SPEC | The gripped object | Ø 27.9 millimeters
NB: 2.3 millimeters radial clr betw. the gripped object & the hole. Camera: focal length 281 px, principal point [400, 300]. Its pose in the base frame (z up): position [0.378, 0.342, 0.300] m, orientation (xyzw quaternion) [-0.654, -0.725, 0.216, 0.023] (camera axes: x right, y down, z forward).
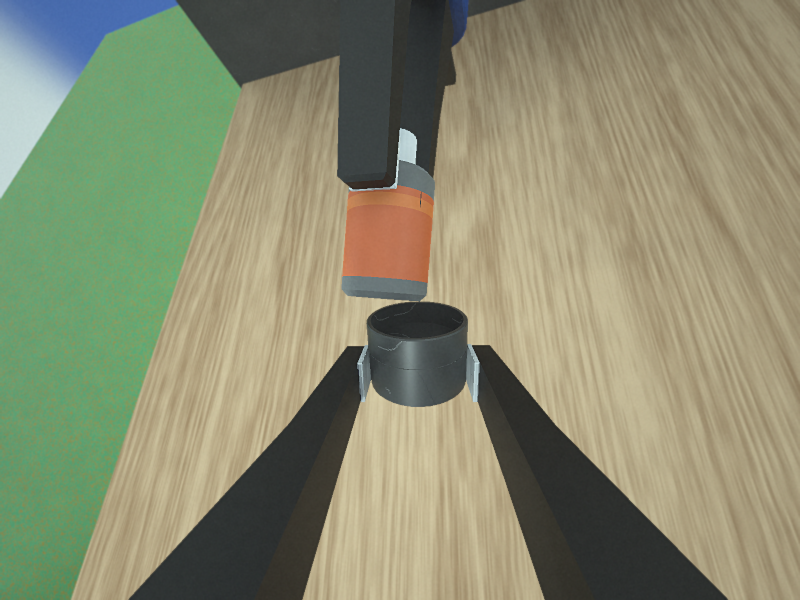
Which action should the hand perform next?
Swing the gripped object's tail end 7 degrees to the left and 18 degrees toward the viewer, pivoting on its leading end. Move the gripped object 10.8 mm to the right and 4.0 mm away from the viewer. Then slide it straight in.
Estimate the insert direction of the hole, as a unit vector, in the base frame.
[0.78, 0.00, -0.63]
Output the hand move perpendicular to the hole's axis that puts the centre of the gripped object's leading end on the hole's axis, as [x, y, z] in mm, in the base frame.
[-4.4, 9.2, -5.5]
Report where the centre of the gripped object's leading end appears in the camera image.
[383, 298]
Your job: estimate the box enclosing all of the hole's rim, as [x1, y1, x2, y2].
[370, 302, 463, 337]
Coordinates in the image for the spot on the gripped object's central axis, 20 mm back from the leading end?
[388, 237]
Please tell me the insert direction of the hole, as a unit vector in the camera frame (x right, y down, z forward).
[0.04, 0.95, 0.32]
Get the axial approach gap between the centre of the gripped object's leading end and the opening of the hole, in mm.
8.9 mm
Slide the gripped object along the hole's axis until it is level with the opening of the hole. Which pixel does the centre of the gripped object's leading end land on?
[385, 323]
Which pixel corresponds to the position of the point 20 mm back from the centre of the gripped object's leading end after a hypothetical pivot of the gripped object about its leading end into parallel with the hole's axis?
[379, 236]
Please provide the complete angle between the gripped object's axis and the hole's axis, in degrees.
19 degrees
